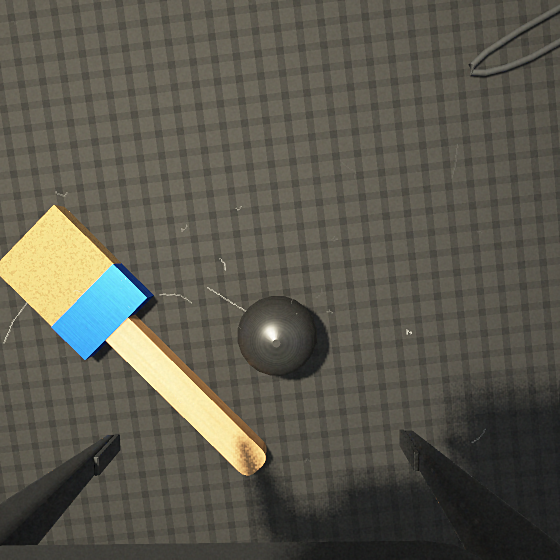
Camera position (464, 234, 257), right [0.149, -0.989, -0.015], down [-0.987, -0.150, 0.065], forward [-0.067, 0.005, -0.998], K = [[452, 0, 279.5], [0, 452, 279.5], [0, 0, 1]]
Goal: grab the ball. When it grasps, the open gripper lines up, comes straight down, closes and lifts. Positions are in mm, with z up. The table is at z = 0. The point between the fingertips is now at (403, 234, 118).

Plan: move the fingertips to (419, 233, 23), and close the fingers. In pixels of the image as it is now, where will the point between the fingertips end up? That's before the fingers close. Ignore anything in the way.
(276, 335)

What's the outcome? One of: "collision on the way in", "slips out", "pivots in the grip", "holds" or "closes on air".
holds

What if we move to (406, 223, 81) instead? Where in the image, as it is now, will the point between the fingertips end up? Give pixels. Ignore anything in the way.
(292, 397)

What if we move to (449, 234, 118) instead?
(280, 296)

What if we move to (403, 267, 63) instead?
(190, 375)

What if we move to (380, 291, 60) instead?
(132, 416)
